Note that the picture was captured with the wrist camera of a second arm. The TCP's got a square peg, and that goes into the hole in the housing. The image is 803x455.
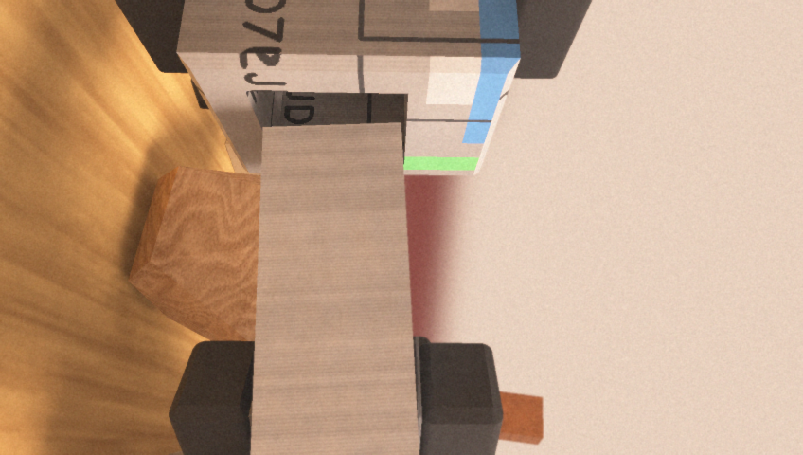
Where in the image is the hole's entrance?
(334, 132)
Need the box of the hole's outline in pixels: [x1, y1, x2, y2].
[245, 91, 408, 164]
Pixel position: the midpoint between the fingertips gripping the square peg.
(339, 372)
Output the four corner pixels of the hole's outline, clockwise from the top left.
(245, 91), (408, 93), (404, 164), (276, 162)
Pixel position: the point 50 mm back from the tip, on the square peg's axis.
(341, 419)
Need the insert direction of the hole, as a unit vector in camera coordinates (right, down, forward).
[0.00, -0.94, 0.33]
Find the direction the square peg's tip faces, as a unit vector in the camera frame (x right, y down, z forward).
[-0.05, -0.94, 0.33]
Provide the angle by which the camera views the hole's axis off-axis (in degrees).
61°
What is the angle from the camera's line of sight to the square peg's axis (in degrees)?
63°
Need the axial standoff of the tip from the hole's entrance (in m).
0.0036 m
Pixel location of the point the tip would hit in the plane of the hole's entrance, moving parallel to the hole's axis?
(339, 140)
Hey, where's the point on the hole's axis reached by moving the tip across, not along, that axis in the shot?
(333, 148)
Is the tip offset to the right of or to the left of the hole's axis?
Right
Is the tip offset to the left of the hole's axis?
No
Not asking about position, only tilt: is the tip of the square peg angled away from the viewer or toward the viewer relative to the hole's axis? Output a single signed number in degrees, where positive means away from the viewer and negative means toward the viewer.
0
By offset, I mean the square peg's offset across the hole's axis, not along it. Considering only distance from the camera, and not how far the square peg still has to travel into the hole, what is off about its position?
It is too far from the camera
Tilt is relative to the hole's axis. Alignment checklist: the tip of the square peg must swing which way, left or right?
right
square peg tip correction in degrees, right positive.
3
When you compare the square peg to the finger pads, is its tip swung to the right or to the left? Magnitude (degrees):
Left, 3°
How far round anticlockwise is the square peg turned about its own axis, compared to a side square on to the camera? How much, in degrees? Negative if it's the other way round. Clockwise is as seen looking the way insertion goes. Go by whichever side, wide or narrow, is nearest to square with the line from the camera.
5
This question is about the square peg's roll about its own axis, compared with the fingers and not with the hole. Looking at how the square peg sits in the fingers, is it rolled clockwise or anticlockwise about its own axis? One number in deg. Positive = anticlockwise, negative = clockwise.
0
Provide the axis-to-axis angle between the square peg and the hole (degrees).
3°
